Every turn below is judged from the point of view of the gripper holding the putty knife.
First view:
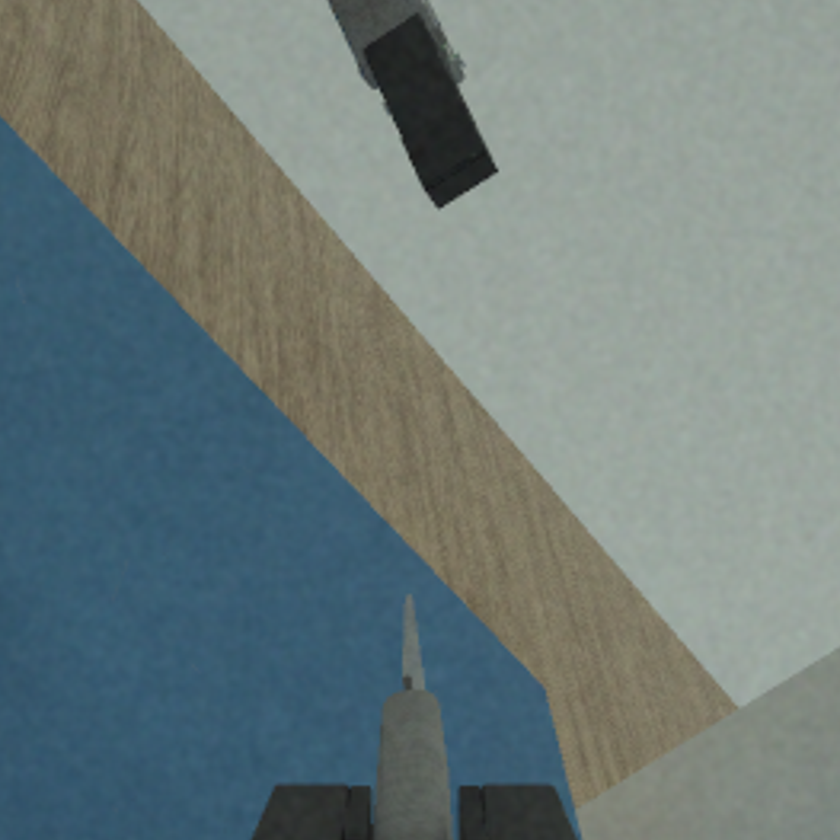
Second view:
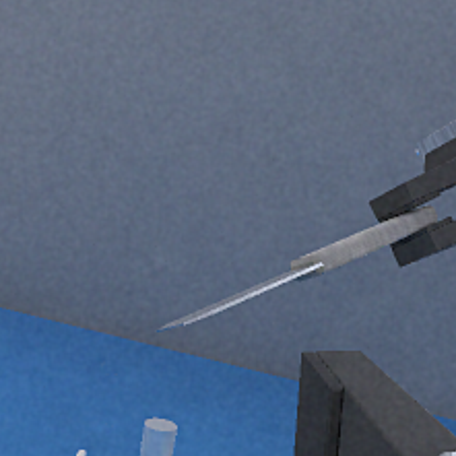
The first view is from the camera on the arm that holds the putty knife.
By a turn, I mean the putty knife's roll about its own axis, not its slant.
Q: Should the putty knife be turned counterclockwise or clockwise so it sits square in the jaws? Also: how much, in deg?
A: 8° clockwise
